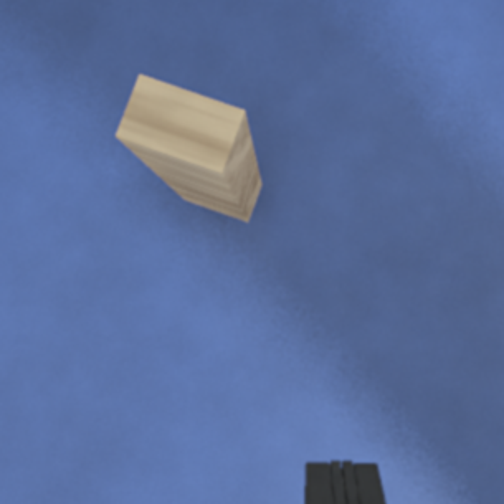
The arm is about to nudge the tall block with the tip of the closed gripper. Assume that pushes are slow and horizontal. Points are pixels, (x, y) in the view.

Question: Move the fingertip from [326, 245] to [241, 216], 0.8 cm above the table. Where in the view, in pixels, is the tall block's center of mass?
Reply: [207, 166]

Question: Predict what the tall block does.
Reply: It slides, and turns clockwise by about 5° (seen from above).
